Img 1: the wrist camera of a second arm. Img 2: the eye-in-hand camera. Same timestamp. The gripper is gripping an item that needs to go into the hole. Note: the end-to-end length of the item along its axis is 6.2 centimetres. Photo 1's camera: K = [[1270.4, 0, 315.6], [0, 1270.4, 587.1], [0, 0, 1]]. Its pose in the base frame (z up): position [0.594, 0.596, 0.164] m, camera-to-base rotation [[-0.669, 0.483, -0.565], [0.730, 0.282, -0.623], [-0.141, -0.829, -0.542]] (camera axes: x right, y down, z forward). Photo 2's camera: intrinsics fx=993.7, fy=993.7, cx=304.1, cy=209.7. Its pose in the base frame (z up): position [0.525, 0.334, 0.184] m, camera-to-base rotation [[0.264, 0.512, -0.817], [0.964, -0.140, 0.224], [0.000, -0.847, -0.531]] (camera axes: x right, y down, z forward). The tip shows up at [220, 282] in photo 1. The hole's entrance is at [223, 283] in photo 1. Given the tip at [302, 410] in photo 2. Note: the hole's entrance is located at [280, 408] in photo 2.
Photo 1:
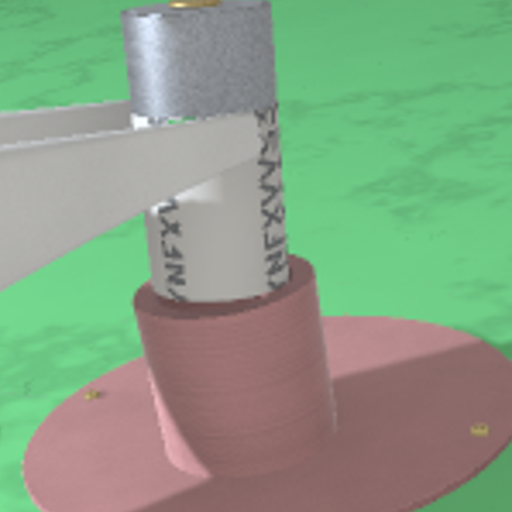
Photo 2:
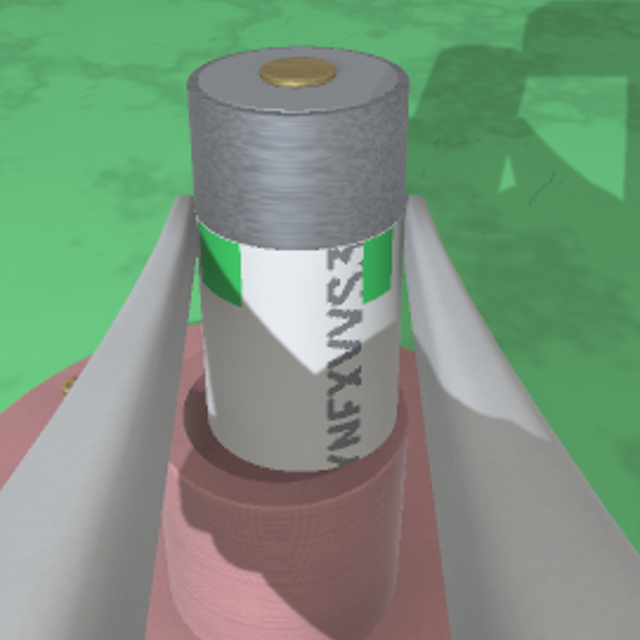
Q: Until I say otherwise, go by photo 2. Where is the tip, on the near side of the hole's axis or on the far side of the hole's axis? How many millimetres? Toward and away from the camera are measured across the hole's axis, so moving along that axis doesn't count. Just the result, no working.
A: near side, 2.4 mm

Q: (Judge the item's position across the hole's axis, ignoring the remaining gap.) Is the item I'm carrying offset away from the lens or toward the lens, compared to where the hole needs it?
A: It's offset toward the lens.

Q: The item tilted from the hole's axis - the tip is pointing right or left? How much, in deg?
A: 0 degrees

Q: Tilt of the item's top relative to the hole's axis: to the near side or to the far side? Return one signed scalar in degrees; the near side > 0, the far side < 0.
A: -6

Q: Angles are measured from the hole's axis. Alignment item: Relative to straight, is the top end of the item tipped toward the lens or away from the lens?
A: The top end is tipped 6° away from the lens.

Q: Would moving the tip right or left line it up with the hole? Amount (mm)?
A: left, 3.8 mm

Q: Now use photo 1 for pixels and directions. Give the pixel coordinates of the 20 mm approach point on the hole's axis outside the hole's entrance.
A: [207, 202]

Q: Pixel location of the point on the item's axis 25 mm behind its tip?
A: [211, 176]

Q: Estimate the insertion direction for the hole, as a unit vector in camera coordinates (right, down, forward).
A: [0.14, 0.83, 0.54]

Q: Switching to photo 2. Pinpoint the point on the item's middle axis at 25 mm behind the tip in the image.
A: [300, 286]

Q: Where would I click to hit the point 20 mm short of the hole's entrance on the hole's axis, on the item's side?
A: [279, 319]

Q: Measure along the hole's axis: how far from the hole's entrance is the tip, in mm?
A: 1.8 mm

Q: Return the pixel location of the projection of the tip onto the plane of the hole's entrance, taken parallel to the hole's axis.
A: [302, 417]

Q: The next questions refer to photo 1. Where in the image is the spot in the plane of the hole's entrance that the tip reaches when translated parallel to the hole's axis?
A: [222, 289]

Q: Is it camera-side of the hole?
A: Yes.

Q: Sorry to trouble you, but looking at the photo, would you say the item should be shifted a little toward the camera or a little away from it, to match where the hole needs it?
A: away
